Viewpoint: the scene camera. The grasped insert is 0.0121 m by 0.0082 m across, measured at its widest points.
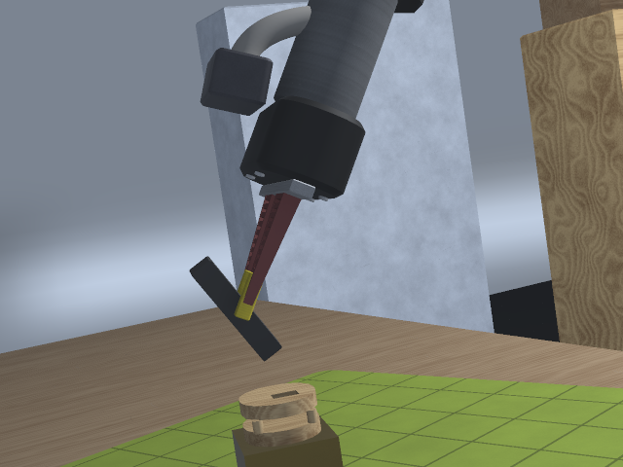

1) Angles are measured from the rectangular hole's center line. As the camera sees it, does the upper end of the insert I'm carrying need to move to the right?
Yes
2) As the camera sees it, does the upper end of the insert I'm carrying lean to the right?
No
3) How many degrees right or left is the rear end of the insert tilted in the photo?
27° left.
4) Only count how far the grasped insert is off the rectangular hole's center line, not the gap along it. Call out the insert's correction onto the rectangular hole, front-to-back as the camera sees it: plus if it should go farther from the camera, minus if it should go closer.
-38 mm
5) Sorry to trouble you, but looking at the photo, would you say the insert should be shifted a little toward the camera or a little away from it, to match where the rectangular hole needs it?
toward
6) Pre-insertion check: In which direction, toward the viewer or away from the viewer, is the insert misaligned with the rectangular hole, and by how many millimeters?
Away from the viewer, 38 mm
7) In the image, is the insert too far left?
Yes
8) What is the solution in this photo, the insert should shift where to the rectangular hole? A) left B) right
B
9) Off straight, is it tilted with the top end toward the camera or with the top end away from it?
Top toward
